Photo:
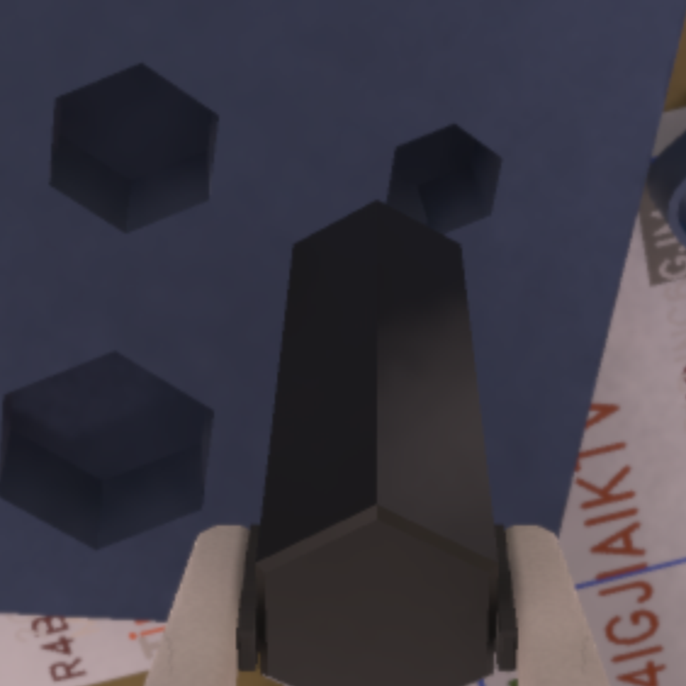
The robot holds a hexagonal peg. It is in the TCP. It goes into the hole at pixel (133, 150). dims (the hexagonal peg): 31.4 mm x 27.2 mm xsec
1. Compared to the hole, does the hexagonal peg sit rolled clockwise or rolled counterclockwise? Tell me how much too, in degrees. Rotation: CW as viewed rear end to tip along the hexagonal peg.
Counterclockwise, 9 degrees
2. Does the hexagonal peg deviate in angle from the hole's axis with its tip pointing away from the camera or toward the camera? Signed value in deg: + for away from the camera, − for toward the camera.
1
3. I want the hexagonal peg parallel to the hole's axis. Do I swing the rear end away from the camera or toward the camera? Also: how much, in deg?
Away, 1 degree
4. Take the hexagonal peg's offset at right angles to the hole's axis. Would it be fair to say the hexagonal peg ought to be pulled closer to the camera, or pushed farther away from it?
pulled
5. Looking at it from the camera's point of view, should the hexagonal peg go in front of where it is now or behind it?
front
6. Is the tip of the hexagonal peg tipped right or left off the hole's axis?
Right
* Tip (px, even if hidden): (377, 284)
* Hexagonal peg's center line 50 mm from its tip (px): (377, 448)
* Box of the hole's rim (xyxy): [49, 66, 217, 229]
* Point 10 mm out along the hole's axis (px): (131, 171)
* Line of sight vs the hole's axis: 22 degrees
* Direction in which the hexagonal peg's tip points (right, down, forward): [0.00, -0.42, 0.91]
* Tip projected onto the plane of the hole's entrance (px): (351, 176)
